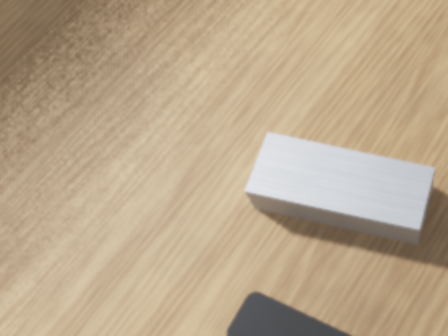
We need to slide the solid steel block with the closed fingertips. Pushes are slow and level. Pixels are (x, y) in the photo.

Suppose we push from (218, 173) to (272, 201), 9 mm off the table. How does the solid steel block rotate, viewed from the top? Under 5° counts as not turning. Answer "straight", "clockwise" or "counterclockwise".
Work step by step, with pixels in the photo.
In the photo, it goes mostly right.
The center of mass is at (342, 188).
The push's line passes below the center of mass.
Pushing right, below the center of mass, turns it counterclockwise.
Answer: counterclockwise
